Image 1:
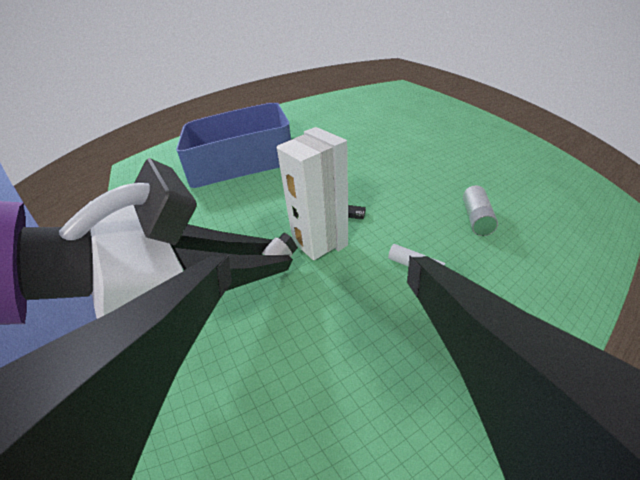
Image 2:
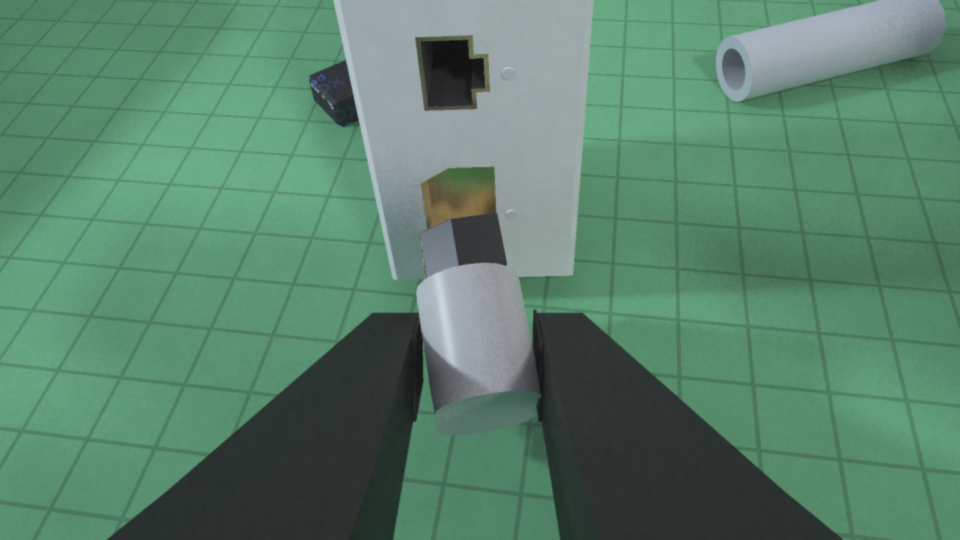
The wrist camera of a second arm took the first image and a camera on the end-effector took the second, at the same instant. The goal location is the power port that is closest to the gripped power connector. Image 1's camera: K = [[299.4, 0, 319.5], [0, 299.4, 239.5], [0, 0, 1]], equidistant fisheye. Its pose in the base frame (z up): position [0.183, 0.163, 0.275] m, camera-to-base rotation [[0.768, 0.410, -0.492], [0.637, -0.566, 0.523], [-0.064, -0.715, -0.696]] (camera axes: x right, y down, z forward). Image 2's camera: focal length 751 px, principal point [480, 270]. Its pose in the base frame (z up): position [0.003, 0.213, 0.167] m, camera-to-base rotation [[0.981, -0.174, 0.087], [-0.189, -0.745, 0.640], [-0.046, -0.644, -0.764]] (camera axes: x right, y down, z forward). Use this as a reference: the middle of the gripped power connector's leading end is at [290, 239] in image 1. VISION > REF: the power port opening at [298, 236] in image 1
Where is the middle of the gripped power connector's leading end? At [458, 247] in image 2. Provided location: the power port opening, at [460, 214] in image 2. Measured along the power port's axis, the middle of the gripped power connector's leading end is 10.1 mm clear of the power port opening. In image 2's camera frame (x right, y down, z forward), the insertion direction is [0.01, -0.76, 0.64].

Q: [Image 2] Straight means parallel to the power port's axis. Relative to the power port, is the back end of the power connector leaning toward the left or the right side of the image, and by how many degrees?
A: Toward the right side, 11 degrees
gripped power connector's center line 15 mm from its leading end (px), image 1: [280, 250]

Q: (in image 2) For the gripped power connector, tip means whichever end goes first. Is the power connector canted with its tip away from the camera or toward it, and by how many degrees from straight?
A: Tip toward the camera, 17°
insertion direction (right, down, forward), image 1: [0.78, -0.47, 0.42]
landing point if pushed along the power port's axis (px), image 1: [298, 234]
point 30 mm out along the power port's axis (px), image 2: [456, 347]
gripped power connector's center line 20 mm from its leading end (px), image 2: [476, 354]
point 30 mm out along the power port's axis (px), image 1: [274, 250]

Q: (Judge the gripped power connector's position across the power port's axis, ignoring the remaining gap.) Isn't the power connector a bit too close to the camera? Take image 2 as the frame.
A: Yes

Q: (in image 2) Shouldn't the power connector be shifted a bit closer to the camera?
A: No
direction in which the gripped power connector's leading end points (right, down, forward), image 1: [0.61, -0.74, 0.28]
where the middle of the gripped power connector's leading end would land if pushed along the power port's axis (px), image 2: [459, 206]

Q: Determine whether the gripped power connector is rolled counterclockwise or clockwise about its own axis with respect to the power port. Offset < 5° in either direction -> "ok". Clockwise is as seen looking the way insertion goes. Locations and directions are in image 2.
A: ok

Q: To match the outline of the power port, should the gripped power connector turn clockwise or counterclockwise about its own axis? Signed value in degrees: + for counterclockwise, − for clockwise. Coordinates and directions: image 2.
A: +3
